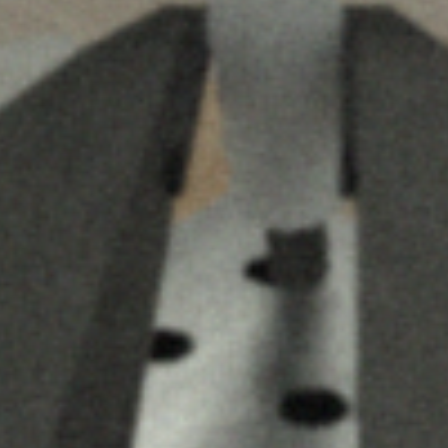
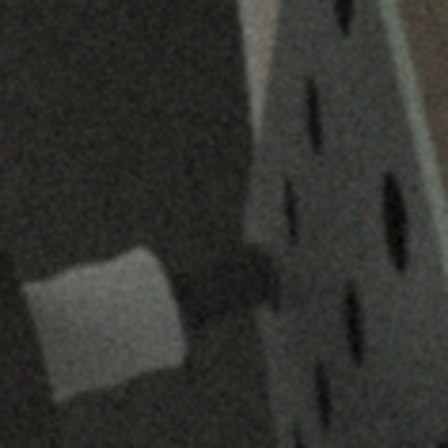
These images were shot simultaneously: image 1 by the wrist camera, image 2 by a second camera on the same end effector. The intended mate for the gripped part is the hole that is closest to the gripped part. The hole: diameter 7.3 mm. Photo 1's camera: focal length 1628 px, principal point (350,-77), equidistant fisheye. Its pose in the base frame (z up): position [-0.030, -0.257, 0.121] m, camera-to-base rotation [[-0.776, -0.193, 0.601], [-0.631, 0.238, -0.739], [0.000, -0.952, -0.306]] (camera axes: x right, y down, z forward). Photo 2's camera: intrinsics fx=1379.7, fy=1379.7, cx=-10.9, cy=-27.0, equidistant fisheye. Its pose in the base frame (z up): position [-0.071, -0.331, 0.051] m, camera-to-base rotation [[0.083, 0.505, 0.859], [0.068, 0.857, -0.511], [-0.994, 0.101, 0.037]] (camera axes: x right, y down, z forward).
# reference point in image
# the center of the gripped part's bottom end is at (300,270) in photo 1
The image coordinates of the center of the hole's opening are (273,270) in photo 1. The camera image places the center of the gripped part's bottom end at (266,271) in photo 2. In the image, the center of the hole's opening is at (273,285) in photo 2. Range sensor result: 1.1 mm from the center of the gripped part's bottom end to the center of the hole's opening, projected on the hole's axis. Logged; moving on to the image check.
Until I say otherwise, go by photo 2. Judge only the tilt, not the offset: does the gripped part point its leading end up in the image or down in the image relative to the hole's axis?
up

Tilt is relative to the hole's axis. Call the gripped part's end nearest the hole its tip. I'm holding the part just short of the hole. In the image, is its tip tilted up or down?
Up

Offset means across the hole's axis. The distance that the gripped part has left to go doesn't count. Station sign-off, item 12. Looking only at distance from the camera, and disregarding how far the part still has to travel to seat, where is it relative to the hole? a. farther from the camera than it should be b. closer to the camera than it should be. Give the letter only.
b

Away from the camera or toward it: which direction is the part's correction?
Away from the camera.

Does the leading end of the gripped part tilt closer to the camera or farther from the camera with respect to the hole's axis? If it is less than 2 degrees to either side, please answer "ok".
farther
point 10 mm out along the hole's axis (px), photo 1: (271,192)
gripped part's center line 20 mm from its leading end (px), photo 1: (285,136)
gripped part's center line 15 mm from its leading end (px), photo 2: (141,312)
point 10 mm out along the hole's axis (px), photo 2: (185,295)
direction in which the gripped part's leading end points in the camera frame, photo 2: [0.95, -0.24, 0.20]
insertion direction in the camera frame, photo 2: [0.99, -0.10, -0.04]
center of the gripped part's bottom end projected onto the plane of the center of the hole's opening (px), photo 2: (275,270)
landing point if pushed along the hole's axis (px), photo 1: (300,278)
